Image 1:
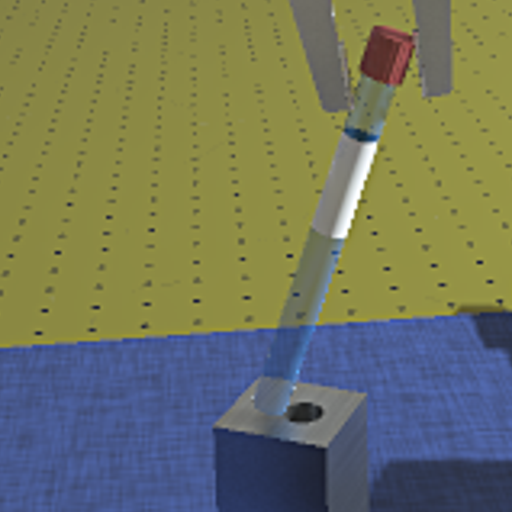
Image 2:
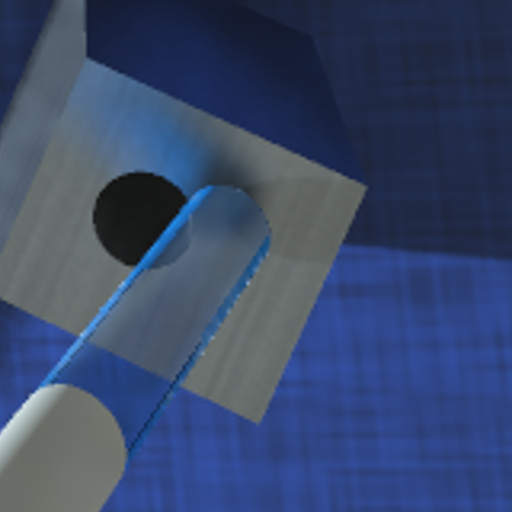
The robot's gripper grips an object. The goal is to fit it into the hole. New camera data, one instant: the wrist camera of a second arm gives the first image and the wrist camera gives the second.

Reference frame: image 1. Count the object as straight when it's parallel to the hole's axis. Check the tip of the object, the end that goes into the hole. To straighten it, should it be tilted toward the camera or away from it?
Toward the camera
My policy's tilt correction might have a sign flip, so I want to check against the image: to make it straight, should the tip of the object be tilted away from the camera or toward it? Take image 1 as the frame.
The tip should be tilted toward the camera.
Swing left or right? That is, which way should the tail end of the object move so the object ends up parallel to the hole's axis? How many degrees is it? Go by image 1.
18 degrees left
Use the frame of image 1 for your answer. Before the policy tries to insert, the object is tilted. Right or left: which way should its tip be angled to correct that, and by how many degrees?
Right, 18 degrees
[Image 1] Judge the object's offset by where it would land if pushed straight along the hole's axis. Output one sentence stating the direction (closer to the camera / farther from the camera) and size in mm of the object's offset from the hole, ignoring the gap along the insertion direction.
The object is 1.0 mm closer to the camera.
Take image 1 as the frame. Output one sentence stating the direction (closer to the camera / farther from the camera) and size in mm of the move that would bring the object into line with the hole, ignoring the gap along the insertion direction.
Move it 1.0 mm farther from the camera.
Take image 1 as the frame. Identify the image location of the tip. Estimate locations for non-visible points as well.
[268, 406]
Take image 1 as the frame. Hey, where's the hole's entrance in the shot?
[303, 412]
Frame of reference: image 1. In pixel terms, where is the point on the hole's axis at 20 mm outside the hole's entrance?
[301, 336]
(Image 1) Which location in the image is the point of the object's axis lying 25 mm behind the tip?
[299, 315]
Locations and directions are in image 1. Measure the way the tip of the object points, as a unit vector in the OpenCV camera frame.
[-0.31, 0.92, 0.25]
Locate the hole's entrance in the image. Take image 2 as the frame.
[143, 220]
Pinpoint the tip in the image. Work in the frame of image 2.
[229, 225]
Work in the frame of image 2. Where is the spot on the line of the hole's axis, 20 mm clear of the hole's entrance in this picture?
[151, 314]
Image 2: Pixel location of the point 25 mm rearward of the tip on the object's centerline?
[157, 324]
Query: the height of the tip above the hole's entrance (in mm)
2.7
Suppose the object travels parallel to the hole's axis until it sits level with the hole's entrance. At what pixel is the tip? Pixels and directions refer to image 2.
[227, 213]
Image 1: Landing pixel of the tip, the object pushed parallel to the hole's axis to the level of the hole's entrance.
[269, 416]
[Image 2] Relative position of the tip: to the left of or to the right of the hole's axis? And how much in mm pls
8.2 mm right
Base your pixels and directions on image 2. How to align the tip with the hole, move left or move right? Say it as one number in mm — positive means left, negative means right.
+8.2
